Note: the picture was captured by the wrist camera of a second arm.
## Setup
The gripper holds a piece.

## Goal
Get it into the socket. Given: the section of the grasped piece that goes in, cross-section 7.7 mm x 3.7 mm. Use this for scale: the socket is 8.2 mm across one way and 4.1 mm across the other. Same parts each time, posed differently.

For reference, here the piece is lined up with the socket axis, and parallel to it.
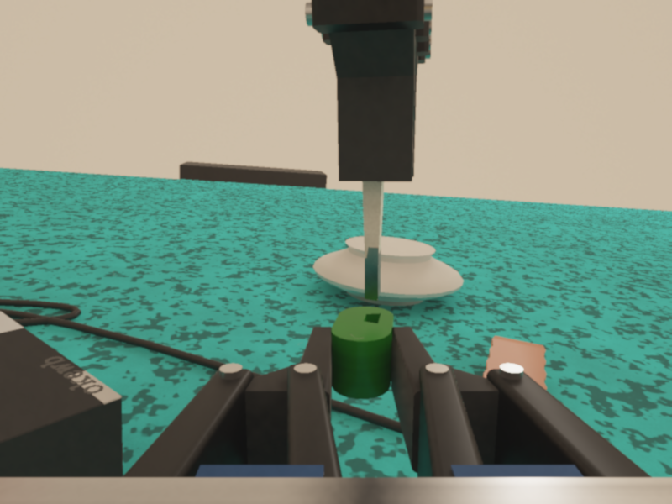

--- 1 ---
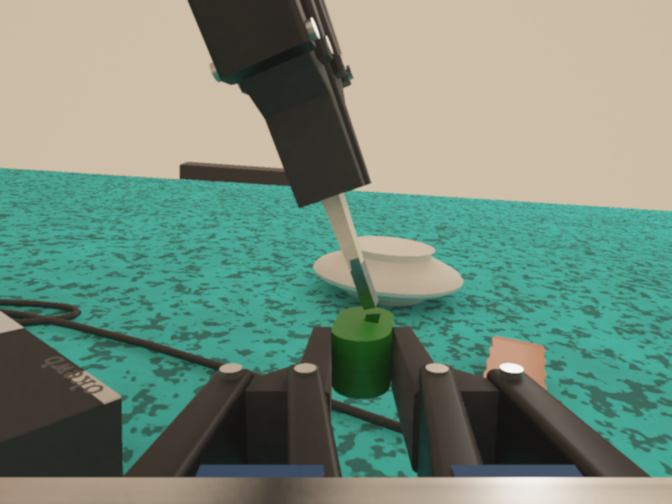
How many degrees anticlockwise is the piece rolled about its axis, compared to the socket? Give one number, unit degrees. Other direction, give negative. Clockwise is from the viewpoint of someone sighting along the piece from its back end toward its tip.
0
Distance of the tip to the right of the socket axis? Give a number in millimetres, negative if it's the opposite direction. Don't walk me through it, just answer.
-0.3

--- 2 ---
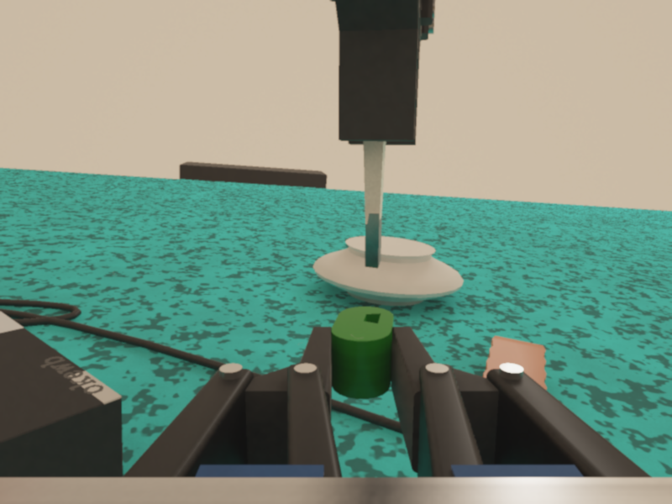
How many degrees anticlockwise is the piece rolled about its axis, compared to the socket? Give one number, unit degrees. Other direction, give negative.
0
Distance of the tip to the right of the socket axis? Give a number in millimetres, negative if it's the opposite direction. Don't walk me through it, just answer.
0.0

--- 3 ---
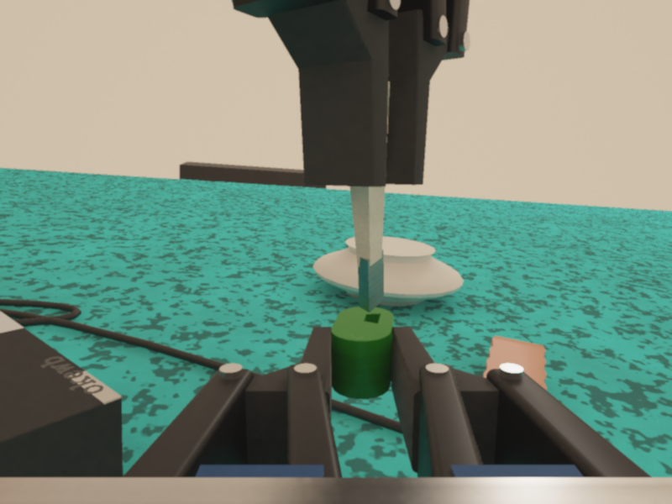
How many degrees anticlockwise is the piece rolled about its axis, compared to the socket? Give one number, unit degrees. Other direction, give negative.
-24
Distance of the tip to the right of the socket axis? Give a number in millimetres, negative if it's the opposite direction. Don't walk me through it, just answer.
-0.5

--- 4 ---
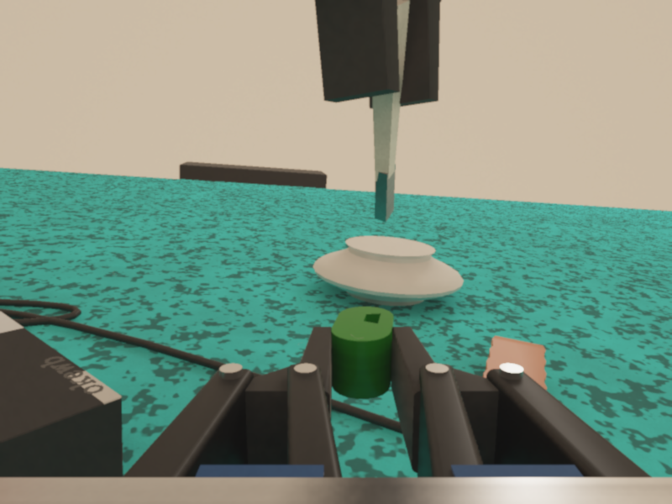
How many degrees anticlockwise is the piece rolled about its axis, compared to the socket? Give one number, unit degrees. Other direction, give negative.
-12
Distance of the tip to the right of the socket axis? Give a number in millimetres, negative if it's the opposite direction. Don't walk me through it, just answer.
2.9

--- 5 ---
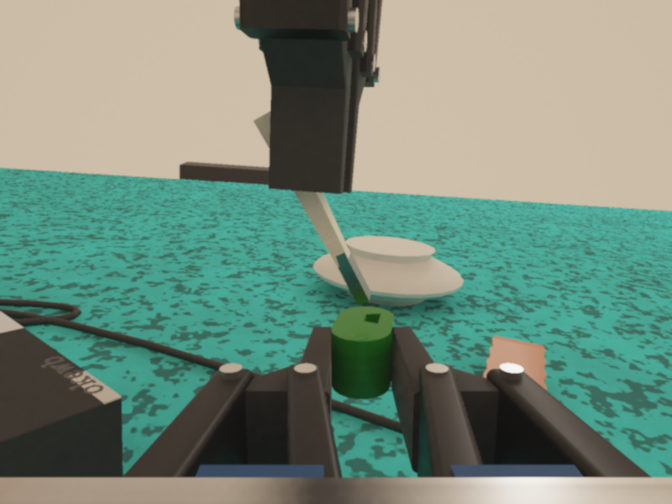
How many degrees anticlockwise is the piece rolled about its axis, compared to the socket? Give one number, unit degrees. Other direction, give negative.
2
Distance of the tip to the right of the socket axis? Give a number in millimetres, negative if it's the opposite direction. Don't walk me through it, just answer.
-2.2

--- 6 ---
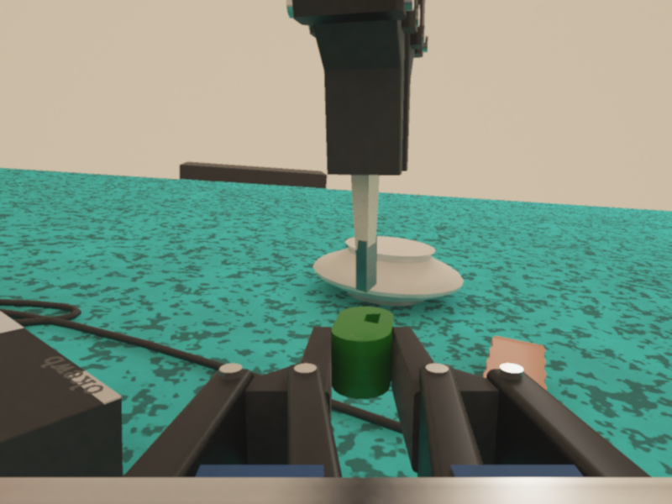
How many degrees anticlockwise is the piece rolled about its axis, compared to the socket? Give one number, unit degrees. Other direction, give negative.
-16
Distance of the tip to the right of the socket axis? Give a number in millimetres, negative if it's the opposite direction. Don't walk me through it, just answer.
-1.9

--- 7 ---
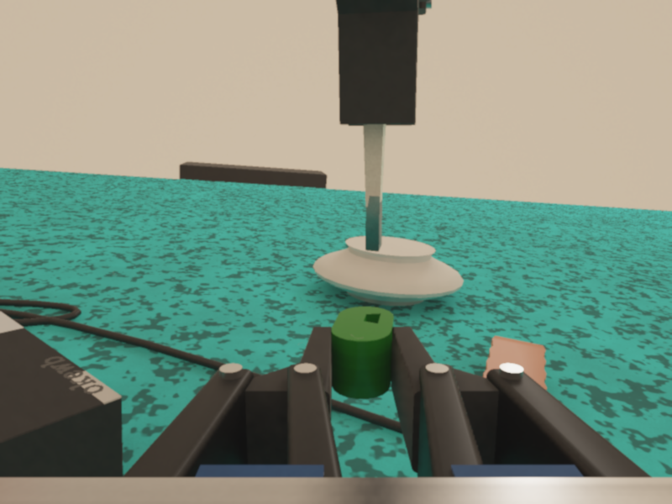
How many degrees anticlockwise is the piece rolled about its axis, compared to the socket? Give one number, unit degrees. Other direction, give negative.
0
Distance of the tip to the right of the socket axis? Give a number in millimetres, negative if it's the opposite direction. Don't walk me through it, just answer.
0.1
